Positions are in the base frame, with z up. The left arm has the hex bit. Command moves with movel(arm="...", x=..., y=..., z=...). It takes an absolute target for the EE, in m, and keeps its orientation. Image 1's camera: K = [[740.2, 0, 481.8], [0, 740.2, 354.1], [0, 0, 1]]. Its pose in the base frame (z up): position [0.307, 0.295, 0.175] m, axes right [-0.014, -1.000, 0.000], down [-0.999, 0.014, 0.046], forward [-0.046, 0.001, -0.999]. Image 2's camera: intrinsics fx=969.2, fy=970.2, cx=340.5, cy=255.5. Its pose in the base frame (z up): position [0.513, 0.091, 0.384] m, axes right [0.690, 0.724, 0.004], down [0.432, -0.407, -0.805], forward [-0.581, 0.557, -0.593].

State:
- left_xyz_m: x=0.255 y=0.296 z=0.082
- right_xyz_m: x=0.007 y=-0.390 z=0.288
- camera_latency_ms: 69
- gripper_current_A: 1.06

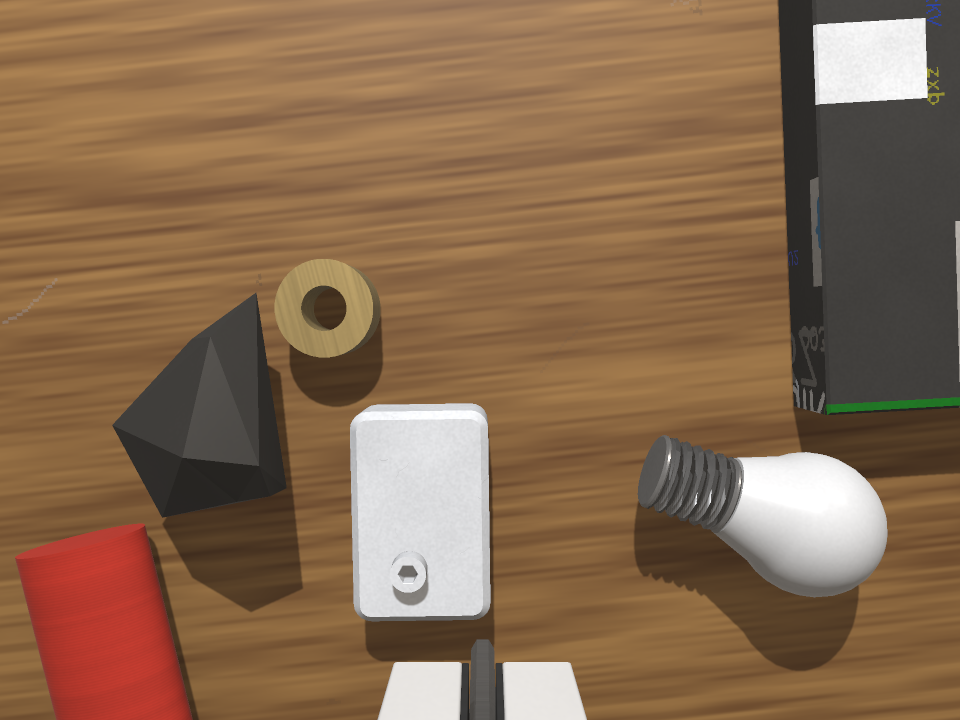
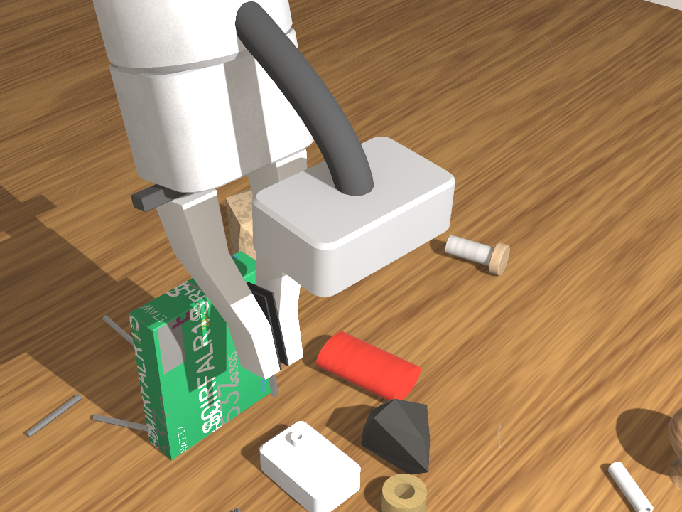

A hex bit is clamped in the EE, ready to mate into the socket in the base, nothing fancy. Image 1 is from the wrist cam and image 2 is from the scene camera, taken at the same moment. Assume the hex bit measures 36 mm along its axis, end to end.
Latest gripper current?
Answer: 1.06 A
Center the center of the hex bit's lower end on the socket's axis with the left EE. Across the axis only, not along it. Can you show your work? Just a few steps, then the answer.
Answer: Now at x=0.255 y=0.296 z=0.082
Move by x=-0.003 y=0.016 z=0.000
x: 0.255 - 0.003 = 0.252
y: 0.296 + 0.016 = 0.312
z: 0.082 + 0.000 = 0.082
Answer: movel(arm="left", x=0.252, y=0.312, z=0.082)
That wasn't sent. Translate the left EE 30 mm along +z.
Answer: movel(arm="left", x=0.255, y=0.296, z=0.112)
